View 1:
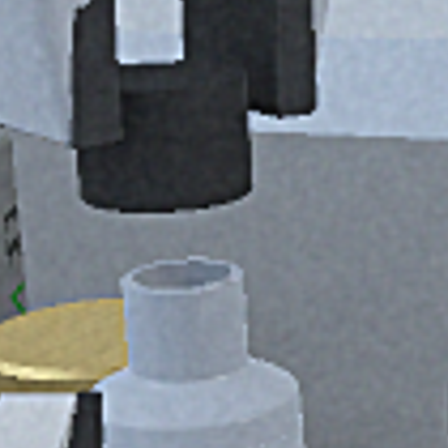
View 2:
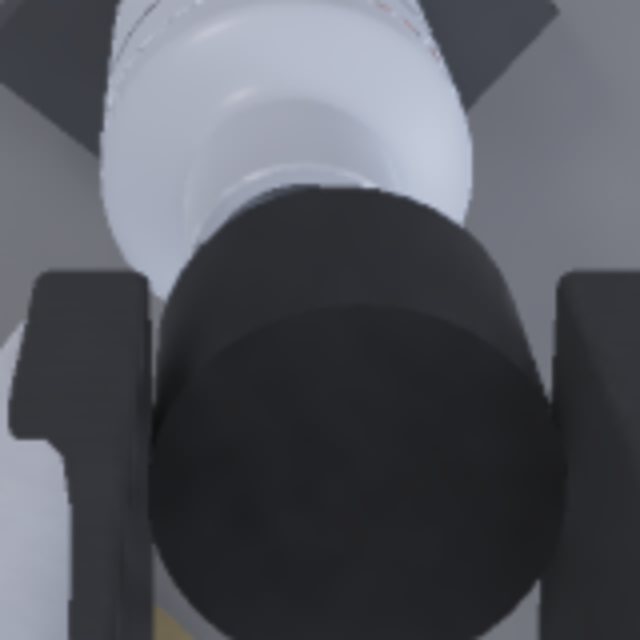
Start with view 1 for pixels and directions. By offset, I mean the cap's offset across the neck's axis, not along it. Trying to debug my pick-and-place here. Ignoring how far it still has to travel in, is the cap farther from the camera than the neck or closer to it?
Closer

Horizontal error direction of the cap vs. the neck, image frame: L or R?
L
